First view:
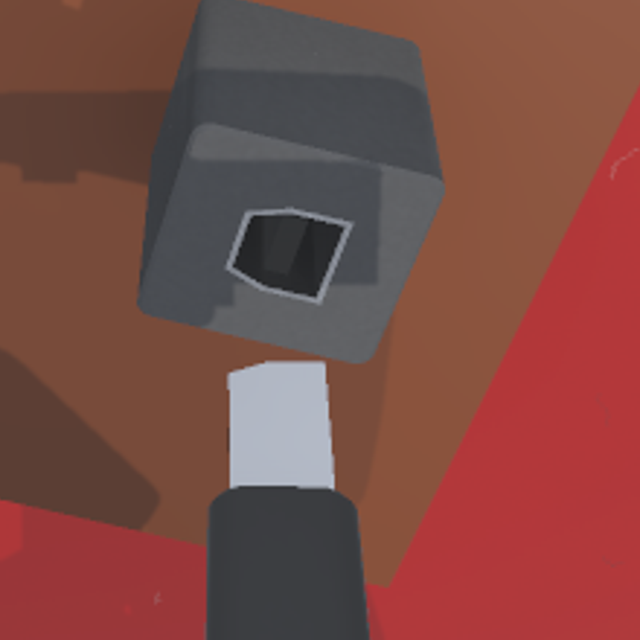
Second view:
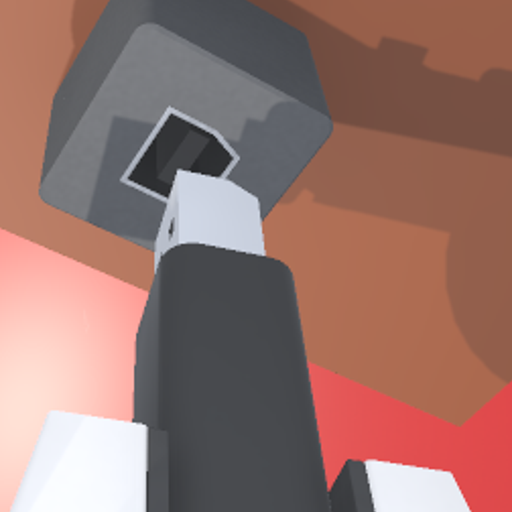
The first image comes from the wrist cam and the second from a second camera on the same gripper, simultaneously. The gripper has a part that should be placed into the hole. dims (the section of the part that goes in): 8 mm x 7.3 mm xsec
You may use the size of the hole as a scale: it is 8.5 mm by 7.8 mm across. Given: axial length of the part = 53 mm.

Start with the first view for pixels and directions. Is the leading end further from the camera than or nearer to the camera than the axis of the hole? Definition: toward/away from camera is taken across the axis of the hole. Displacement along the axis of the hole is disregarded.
further

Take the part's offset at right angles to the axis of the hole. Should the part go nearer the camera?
Yes

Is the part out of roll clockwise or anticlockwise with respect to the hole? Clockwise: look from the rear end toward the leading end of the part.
anticlockwise

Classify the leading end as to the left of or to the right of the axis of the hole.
left

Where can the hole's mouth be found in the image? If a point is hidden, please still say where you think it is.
[286, 252]

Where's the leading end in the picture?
[277, 397]

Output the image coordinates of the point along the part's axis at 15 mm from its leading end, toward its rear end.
[284, 584]

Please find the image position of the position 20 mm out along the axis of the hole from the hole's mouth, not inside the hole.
[292, 461]

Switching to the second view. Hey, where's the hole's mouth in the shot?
[183, 163]

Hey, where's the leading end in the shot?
[207, 214]

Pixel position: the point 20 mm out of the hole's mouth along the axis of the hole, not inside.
[191, 297]

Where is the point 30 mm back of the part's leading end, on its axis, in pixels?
[223, 501]

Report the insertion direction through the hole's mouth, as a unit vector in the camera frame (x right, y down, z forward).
[-0.03, -0.61, 0.79]

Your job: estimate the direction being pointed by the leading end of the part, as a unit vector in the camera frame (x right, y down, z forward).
[-0.01, -0.62, 0.79]

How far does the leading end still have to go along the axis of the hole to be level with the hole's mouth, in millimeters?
12 mm

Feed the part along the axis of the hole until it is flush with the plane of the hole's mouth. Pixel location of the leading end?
[201, 140]

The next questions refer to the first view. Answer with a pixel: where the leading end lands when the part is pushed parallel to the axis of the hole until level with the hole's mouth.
[274, 277]

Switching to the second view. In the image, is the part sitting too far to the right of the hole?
Yes
